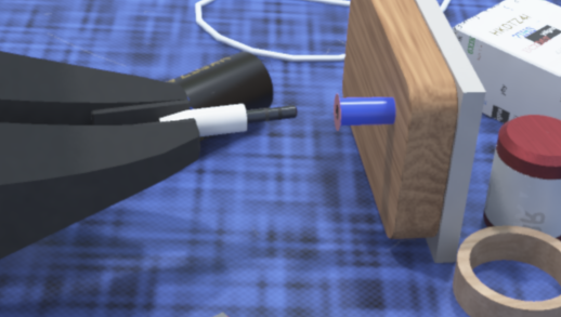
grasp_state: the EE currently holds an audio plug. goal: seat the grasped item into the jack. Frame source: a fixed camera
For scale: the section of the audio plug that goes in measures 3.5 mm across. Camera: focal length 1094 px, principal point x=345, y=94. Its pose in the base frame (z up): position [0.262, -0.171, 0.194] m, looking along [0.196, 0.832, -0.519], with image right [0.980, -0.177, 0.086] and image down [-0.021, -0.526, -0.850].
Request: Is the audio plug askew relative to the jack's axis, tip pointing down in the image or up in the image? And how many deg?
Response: Up, 5.4 deg
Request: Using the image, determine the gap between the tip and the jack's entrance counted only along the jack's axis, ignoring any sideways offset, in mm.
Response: 10.9 mm
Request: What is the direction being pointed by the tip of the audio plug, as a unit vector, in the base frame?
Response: [0.99, 0.12, 0.03]
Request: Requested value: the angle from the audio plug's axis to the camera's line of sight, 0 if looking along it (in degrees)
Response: 76.6 deg
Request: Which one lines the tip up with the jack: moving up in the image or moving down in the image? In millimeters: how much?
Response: Down, 0.5 mm
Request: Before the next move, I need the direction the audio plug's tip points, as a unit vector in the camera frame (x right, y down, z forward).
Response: [0.95, -0.11, 0.28]
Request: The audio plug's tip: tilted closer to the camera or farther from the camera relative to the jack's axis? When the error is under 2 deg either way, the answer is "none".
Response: Farther
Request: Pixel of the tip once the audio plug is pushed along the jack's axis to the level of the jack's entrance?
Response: x=336, y=110
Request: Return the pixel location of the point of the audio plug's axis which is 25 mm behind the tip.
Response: x=202, y=122
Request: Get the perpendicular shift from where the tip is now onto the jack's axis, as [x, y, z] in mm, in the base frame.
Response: [0.0, -0.9, 0.0]
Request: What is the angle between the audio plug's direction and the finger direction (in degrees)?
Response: 0.0 deg
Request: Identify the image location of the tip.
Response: x=296, y=111
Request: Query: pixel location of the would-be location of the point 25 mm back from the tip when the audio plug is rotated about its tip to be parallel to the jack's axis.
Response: x=200, y=113
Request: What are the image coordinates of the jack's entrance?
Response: x=337, y=112
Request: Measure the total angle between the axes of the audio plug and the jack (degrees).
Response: 7.2 deg
